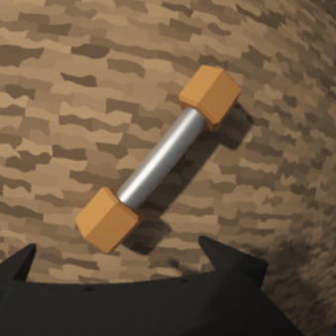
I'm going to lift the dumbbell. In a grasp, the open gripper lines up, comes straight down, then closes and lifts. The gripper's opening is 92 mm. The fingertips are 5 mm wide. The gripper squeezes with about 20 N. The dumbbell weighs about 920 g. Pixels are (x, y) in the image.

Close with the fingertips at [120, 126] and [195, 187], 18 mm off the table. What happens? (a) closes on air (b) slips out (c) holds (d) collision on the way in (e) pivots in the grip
c
